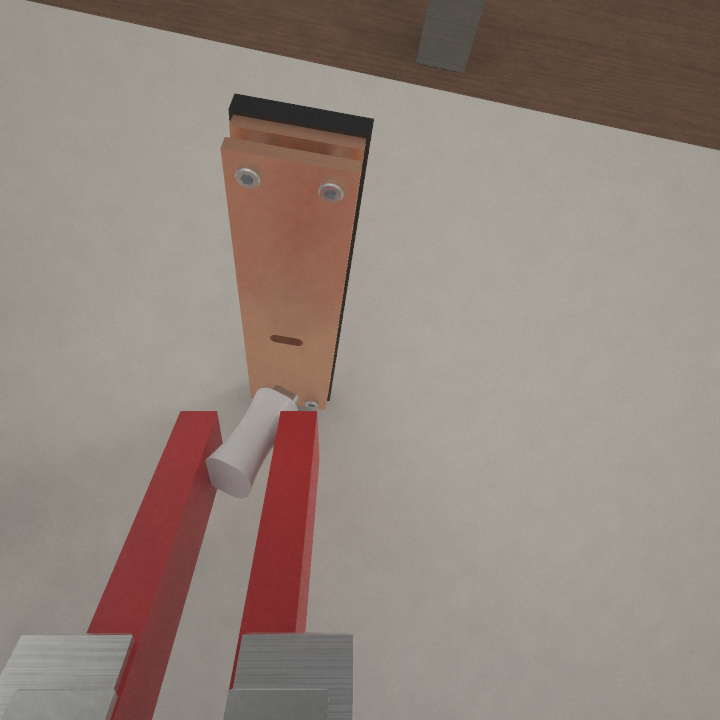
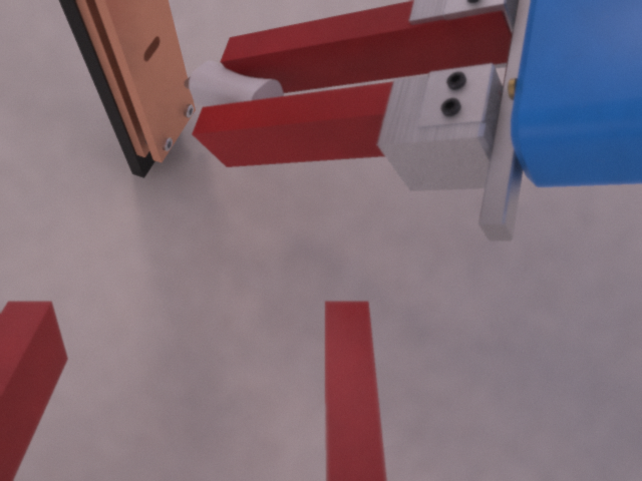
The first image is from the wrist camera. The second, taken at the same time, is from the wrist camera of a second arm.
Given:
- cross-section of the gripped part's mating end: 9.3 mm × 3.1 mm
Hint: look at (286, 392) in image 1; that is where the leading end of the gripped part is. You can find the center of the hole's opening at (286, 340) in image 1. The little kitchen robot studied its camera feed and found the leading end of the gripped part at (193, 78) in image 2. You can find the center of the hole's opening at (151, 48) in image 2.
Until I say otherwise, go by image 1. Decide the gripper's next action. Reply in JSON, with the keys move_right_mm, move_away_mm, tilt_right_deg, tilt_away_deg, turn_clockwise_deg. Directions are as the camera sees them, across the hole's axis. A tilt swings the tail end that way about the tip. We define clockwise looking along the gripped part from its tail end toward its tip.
{"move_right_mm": -3.4, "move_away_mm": -11.3, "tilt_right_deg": 17, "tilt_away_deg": 16, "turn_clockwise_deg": -5}

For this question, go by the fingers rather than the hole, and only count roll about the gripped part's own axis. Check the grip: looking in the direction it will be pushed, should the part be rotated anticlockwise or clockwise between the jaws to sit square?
It should be rotated anticlockwise between the jaws.

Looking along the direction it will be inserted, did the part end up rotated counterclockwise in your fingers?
No

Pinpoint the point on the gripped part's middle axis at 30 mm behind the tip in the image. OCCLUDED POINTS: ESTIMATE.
(239, 460)

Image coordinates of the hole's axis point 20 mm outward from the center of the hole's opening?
(273, 397)

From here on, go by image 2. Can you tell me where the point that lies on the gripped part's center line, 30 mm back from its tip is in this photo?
(252, 98)

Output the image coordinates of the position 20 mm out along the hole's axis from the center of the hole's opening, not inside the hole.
(205, 64)

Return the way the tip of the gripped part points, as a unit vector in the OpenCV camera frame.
[-0.75, -0.35, 0.56]

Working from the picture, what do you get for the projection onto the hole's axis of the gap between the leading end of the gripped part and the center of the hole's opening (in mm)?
12.1 mm

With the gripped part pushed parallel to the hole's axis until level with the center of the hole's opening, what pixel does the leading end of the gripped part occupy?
(162, 69)

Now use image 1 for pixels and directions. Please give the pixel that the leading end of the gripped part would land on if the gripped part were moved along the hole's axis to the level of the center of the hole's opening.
(293, 359)
